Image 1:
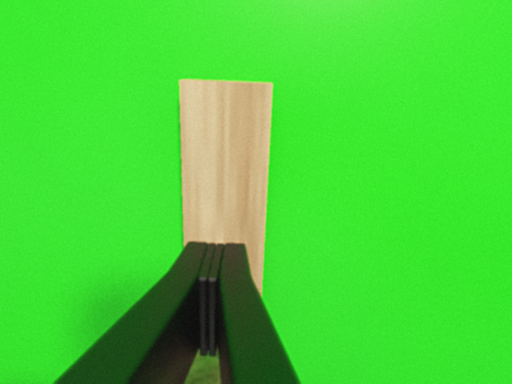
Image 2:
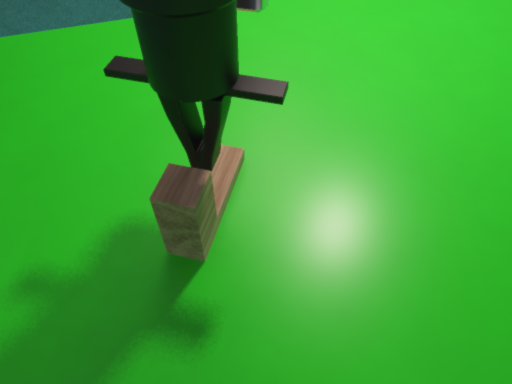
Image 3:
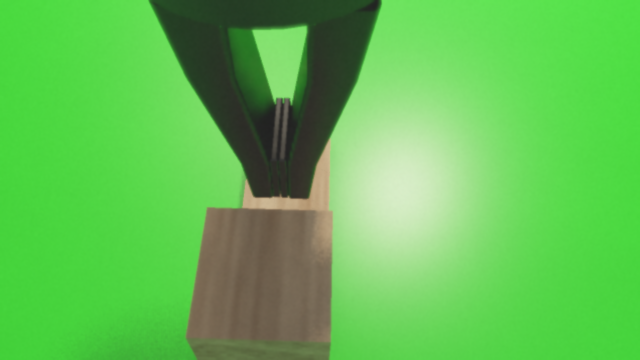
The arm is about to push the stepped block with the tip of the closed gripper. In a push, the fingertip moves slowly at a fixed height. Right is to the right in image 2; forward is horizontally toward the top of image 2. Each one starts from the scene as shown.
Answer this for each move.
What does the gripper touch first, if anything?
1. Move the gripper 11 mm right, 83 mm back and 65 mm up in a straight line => The stepped block
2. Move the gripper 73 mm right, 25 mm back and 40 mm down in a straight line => Nothing
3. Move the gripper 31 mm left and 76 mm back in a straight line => The stepped block
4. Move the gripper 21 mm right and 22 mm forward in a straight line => Nothing
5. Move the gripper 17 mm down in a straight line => Nothing
